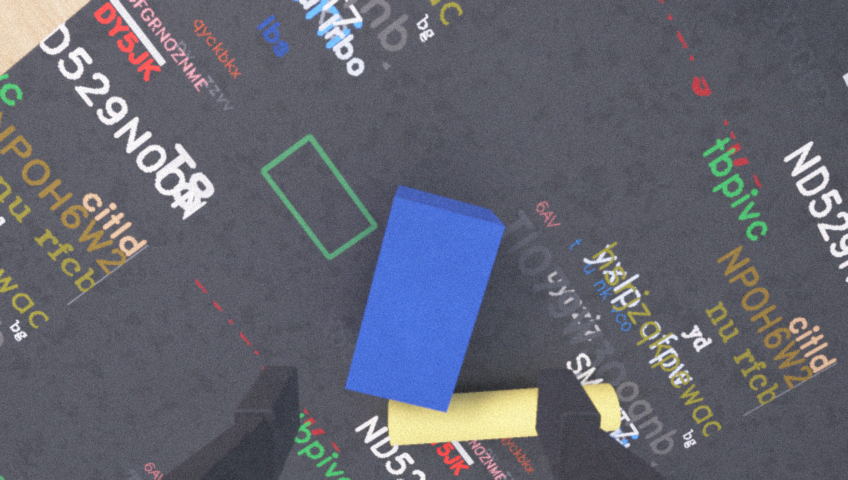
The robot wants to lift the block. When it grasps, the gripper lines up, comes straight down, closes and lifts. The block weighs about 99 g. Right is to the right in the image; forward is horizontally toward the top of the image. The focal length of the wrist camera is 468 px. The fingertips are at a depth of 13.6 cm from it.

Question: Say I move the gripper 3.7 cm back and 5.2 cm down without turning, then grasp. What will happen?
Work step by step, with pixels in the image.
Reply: Open fingertips: (336, 408) and (501, 409)
Their height above the table: 2.2 cm
Way in: clear.
The fingers overlap it by 1.5 cm from their tips.
They only catch its edge, so the first finger pushes it aside.
Answer: A finger catches its edge, and pushes it aside.
